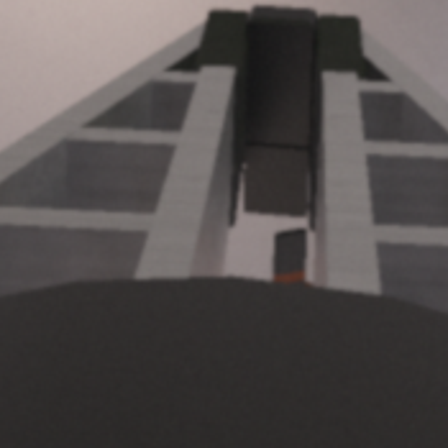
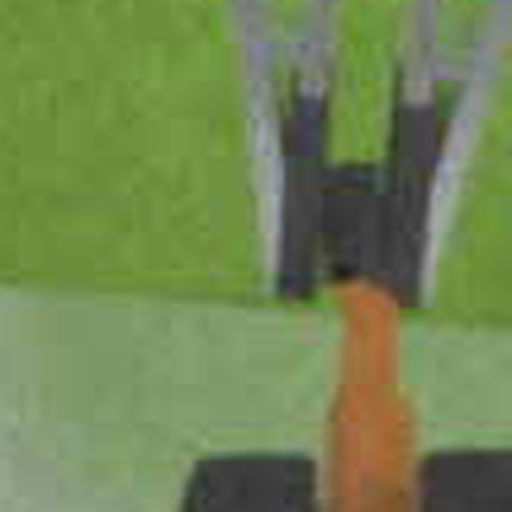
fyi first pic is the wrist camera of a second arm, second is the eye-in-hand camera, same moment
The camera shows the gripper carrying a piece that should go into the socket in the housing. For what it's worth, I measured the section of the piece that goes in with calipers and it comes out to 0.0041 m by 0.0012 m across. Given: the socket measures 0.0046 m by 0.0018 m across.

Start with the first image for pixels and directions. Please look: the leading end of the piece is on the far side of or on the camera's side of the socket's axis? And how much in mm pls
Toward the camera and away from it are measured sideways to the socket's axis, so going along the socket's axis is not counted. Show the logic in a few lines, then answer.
The first image: leading end at (291, 231), socket at (277, 208)
The second image: leading end at (370, 264), socket at (353, 272)
Let g be the gap along the axis, d the offset away from the first image's camera, and s the offset to the right in the first image
s ≈ 1.7 mm
In the first image it looks 2.6 mm out along the axis: 0.87 g - 0.48 d = 2.6
In the second image it looks -0.8 mm out along the axis: 0.5 g + 0.86 d + 0.09 s = -0.8
Solving: g = 1.8 mm, d = -2.2 mm
Answer: camera's side, 2.2 mm
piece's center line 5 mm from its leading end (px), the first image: (289, 270)
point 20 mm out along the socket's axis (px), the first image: (273, 355)
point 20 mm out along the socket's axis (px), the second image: (354, 373)
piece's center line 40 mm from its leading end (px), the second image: (370, 495)
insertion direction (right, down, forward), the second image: [-0.01, -0.28, 0.96]
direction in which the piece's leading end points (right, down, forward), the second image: [0.01, -0.28, 0.96]
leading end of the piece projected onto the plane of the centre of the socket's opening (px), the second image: (370, 256)
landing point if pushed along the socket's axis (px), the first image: (291, 217)

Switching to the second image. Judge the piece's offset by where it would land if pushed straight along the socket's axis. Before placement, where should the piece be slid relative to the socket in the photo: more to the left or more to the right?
It should be slid more to the left.
